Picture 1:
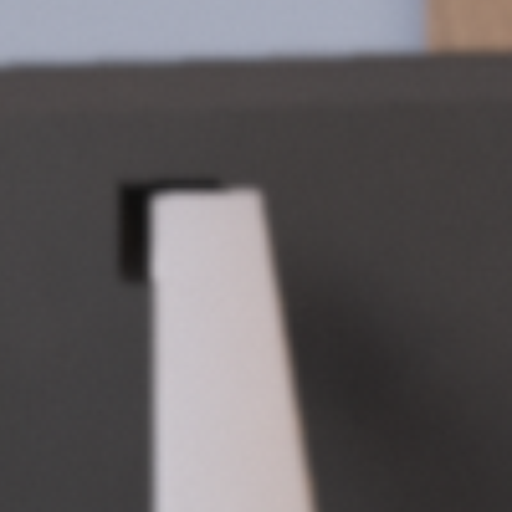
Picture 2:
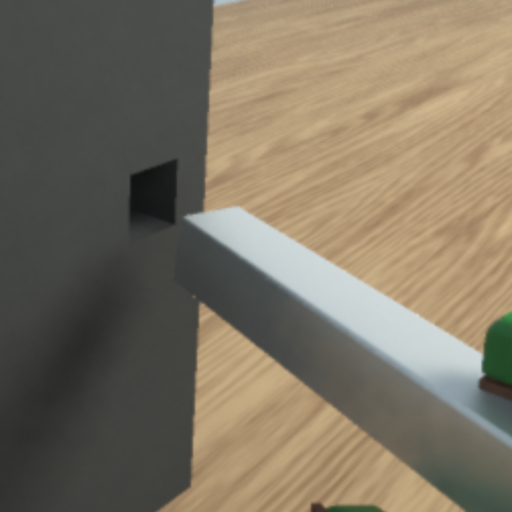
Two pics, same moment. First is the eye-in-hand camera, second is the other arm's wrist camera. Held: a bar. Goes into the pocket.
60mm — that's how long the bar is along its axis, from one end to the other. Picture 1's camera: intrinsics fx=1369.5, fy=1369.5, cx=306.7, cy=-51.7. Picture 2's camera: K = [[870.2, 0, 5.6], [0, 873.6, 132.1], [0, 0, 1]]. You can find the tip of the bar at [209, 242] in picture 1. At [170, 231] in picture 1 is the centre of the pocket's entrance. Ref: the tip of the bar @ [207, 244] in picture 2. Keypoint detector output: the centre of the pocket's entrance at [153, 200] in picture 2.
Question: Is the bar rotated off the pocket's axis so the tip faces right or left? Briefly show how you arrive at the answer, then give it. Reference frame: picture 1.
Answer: Tip at [209, 242]
30 mm back along its center line: [226, 450]
If it were straight, that would be at [194, 341]
The difference has a component of 31.1 px right
At about 13.91 px/mm, that's 31.1 / 13.91 = 2.2 mm
Its tail end leans asin(2.2 / 30) = 4° that way, so its tip points left
Final answer: Left
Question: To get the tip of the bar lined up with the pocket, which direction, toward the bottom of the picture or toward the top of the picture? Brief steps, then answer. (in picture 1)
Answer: Tip at [209, 242], pocket at [170, 231]
Gap along the axis ≈ 8.9 mm
Pushed straight in, it lands at [212, 221]
Its miss has a component of 10.2 px toward the top of the picture
Scale that way ≈ 9.97 px/mm
Offset = 10.2 / 9.97 = 1.0 mm
Final answer: Down
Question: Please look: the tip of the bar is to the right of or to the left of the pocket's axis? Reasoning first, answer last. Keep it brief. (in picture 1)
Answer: Tip at [209, 242], pocket at [170, 231]
Gap along the axis ≈ 8.9 mm
Pushed straight in, it lands at [212, 221]
Its miss has a component of 41.8 px right
Scale that way ≈ 10.04 px/mm
Offset = 41.8 / 10.04 = 4.2 mm
Final answer: Right
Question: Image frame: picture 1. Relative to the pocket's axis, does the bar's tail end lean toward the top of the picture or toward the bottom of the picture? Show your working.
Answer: Tip at [209, 242]
30 mm back along its center line: [226, 450]
If it were straight, that would be at [194, 341]
The difference has a component of 115.5 px toward the bottom of the picture
At about 13.77 px/mm, that's 115.5 / 13.77 = 8.4 mm
Its tail end leans asin(8.4 / 30) = 16° that way, so its tip points toward the top of the picture
Final answer: Down
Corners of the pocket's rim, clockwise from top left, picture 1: [116, 181], [220, 178], [223, 281], [119, 285]
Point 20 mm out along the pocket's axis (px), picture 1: [155, 285]
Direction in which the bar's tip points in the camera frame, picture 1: [-0.11, -0.30, 0.95]
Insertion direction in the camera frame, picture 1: [-0.04, -0.02, 1.00]
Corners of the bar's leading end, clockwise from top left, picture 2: [180, 216], [240, 205], [232, 270], [173, 283]
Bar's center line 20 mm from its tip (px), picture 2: [310, 316]
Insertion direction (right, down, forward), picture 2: [-0.65, -0.20, 0.73]
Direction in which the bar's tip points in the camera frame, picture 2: [-0.42, -0.31, 0.85]
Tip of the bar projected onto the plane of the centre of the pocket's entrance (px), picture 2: [156, 226]
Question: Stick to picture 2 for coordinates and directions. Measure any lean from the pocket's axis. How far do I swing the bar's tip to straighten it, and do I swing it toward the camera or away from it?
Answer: 13°, toward the camera
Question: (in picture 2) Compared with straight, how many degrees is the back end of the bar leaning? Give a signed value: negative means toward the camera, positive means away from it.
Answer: -13°
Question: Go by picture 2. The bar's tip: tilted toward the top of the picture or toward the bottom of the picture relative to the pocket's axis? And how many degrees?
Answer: 11° up
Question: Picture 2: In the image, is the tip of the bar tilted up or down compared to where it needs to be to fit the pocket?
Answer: up
